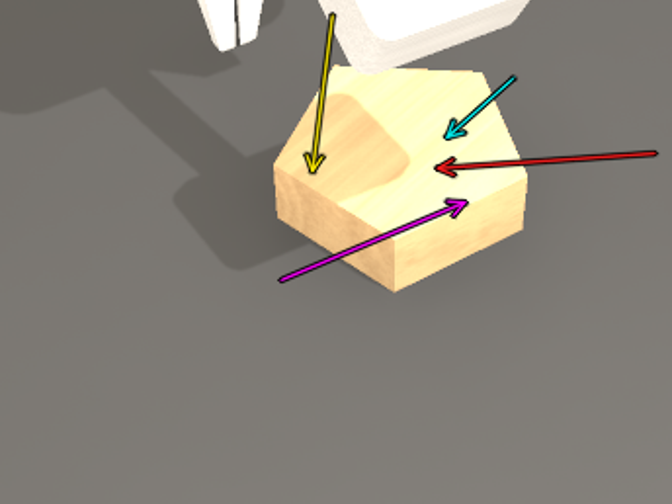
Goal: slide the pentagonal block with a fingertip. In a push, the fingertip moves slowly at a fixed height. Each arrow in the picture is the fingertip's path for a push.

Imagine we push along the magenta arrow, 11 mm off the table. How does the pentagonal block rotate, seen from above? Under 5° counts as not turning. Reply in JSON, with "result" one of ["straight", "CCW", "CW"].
{"result": "CCW"}
